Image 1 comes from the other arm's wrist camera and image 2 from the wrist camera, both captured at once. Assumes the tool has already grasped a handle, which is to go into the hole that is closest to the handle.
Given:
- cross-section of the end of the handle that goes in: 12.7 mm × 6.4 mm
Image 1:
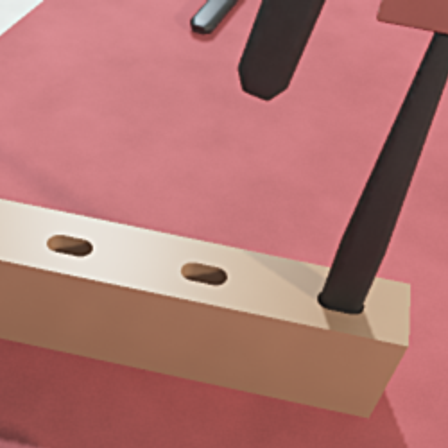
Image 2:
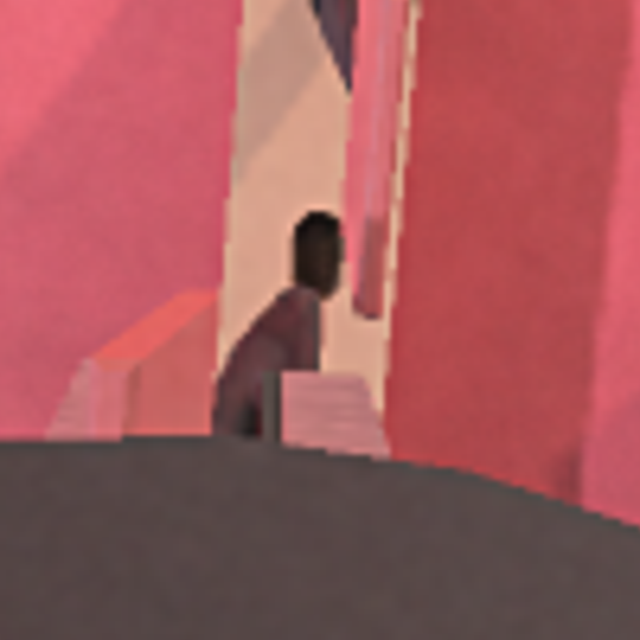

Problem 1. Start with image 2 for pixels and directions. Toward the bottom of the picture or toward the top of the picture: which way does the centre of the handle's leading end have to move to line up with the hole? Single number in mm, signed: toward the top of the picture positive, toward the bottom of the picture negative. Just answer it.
-5

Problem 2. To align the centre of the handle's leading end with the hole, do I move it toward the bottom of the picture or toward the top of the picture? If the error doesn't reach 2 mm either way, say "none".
down

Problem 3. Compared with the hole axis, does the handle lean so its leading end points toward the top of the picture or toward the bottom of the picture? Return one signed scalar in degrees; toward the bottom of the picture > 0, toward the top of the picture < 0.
11

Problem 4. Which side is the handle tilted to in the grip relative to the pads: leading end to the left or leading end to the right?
right
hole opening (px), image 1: (204, 273)
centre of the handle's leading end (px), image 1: (256, 93)
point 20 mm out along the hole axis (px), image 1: (212, 220)
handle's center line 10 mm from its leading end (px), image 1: (273, 51)
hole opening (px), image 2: (317, 257)
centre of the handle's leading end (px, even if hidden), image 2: (297, 335)
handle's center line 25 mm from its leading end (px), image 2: (282, 359)
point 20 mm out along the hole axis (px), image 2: (320, 294)
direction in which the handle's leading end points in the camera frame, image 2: [0.03, -0.01, 1.00]
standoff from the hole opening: 56 mm
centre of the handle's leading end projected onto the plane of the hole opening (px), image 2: (293, 222)
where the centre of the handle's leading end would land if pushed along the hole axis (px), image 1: (222, 267)

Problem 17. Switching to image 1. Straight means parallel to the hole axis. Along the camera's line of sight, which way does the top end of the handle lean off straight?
Away from the camera

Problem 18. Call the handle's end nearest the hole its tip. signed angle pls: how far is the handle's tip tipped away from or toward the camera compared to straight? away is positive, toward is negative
-5°
